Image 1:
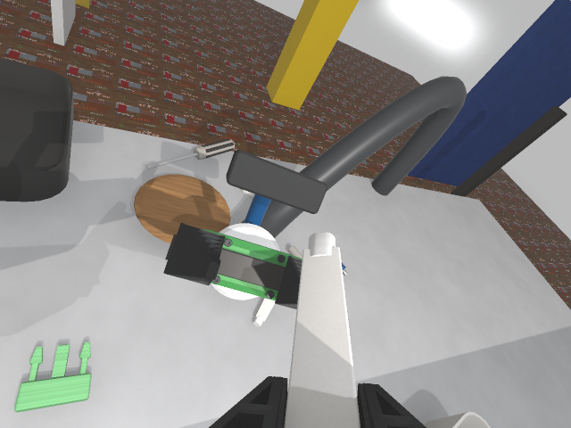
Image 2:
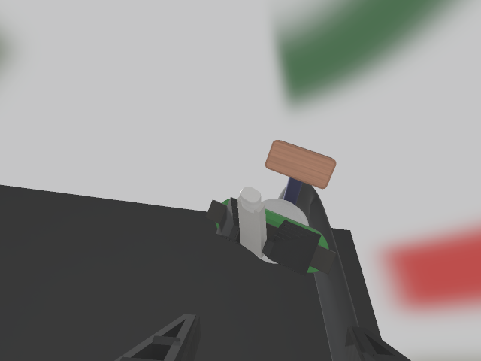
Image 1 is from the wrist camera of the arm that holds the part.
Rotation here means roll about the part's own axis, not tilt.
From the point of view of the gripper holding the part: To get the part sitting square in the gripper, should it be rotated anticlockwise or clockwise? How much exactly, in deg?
clockwise, 9 deg
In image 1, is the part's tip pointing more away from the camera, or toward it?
away
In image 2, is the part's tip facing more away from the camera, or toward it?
toward
